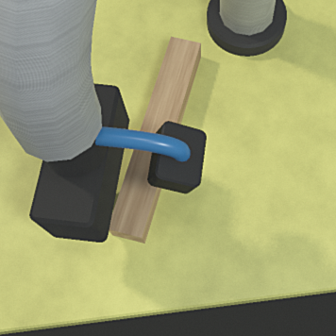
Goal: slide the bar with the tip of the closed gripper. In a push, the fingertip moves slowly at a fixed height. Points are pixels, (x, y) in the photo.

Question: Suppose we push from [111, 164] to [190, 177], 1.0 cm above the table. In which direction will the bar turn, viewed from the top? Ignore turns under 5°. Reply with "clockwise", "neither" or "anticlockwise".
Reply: anticlockwise
